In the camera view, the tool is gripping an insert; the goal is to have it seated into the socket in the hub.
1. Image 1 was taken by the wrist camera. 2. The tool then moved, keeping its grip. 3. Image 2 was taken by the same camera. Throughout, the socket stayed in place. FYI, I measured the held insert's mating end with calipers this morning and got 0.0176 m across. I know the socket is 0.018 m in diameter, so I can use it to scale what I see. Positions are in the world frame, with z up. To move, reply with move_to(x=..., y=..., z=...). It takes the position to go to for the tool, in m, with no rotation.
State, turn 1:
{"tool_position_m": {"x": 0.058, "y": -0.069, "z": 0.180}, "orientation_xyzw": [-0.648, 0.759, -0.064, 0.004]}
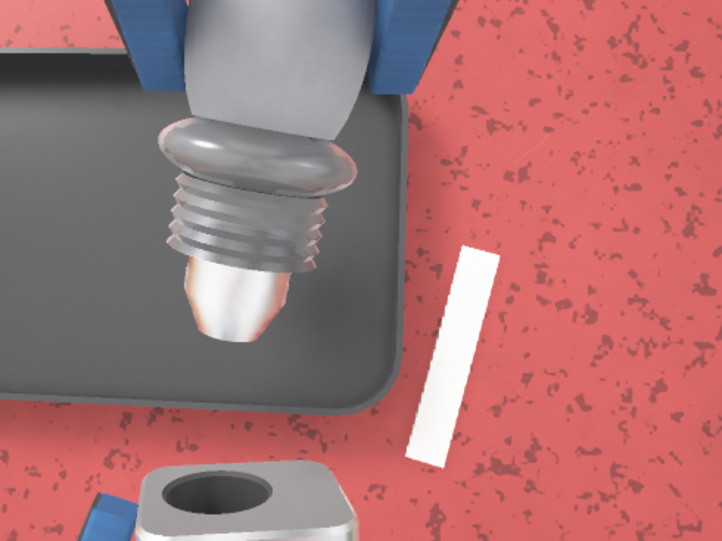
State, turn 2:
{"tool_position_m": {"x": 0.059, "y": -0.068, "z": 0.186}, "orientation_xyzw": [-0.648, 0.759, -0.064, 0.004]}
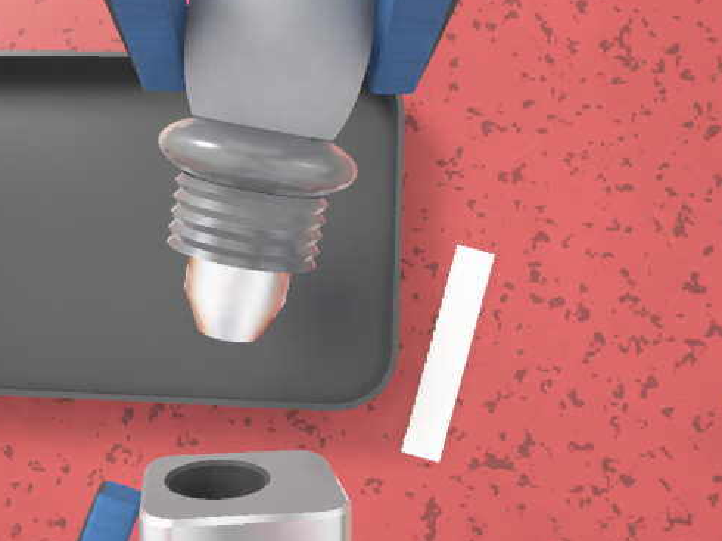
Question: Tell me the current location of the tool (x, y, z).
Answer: {"x": 0.059, "y": -0.068, "z": 0.186}
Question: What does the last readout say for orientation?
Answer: [-0.648, 0.759, -0.064, 0.004]
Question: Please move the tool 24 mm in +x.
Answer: move_to(x=0.083, y=-0.068, z=0.186)
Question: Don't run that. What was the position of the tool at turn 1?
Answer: {"x": 0.058, "y": -0.069, "z": 0.180}
